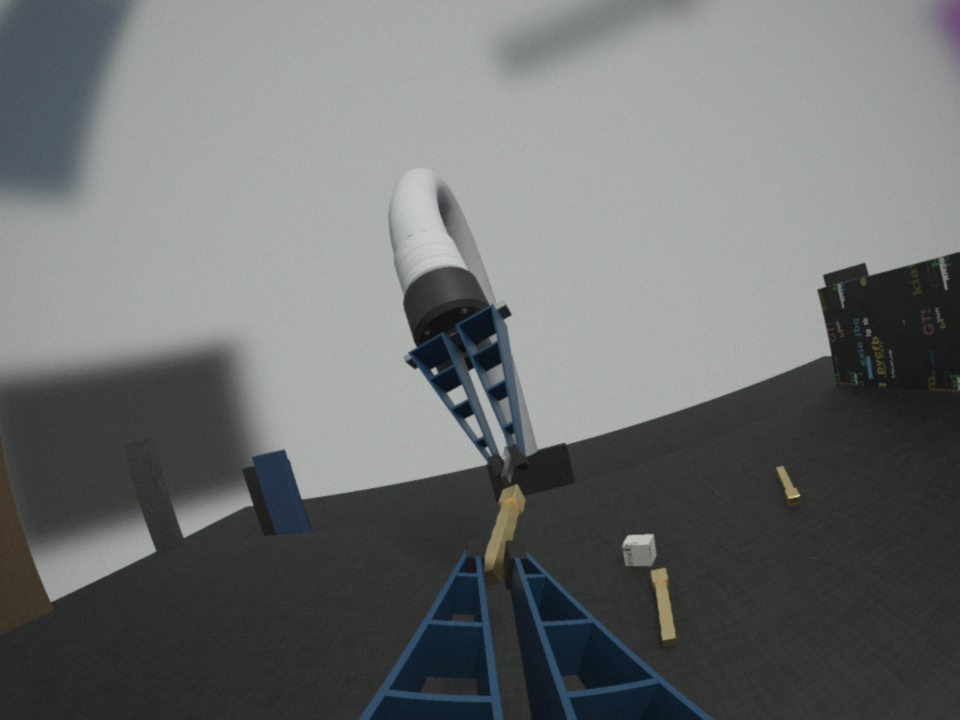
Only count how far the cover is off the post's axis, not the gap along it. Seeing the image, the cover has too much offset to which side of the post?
The right
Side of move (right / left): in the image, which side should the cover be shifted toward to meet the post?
Left
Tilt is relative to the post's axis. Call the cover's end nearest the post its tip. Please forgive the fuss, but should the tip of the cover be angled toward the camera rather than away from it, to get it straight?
No
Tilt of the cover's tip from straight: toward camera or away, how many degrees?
Toward, 3°
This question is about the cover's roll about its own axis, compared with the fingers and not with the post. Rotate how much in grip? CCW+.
-32°
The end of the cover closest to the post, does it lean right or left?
It leans right.
